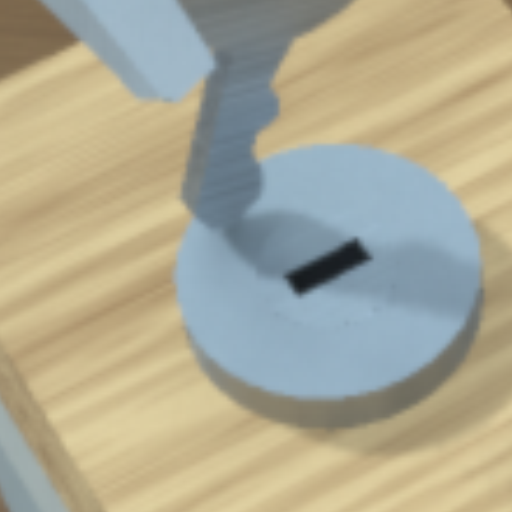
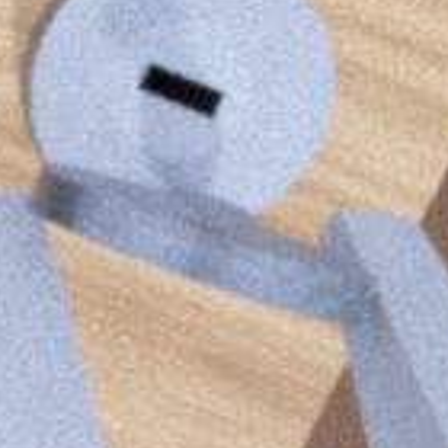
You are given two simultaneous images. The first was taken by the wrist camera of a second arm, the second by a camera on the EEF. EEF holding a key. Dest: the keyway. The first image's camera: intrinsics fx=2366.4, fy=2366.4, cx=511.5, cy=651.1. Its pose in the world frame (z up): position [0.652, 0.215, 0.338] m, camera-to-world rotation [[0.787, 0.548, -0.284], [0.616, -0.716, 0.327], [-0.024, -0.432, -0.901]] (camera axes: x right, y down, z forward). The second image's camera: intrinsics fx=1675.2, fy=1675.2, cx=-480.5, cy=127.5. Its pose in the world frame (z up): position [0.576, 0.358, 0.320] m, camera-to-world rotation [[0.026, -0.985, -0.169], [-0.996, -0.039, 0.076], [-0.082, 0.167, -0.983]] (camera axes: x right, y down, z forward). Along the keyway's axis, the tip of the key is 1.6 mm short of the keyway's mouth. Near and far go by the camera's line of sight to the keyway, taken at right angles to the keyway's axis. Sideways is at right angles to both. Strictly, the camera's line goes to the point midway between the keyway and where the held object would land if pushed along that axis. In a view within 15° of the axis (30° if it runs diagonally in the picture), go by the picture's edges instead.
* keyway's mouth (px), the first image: (327, 267)
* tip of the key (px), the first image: (215, 218)
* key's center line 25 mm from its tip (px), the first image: (264, 17)
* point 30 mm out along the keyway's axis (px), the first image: (294, 63)
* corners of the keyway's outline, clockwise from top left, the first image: (282, 275), (357, 237), (372, 259), (298, 298)
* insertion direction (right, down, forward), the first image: [0.02, 0.43, 0.90]
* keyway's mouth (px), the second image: (181, 90)
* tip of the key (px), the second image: (206, 207)
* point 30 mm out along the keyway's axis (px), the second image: (292, 143)
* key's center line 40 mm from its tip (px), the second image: (194, 242)
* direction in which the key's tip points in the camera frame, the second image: [0.40, -0.03, 0.92]
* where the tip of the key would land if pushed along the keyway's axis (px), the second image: (201, 204)
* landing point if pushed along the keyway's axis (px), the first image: (217, 228)

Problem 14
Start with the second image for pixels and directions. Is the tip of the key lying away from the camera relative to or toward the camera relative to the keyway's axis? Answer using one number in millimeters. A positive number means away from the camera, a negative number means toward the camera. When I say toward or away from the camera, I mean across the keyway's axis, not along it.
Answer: 8.0

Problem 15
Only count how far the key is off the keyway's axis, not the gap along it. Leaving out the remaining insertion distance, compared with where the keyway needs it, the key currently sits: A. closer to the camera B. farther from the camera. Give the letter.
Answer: B

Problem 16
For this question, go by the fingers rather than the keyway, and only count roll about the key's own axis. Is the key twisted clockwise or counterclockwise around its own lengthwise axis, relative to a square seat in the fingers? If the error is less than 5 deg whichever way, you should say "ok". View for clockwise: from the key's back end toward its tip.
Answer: clockwise

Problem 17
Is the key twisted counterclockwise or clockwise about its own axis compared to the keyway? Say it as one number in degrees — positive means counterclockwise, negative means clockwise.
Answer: 5.0

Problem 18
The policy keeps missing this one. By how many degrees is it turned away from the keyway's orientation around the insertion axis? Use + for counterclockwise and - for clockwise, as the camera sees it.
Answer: 5.0°

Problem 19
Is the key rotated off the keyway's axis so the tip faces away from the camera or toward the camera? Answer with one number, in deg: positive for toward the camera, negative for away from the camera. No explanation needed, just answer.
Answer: -20.1

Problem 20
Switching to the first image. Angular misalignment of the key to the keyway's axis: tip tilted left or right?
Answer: left

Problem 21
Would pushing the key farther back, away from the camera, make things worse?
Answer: Yes

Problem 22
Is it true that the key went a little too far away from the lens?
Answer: Yes

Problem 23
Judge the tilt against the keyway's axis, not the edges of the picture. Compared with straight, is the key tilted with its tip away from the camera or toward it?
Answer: It's tilted with its tip toward the camera.
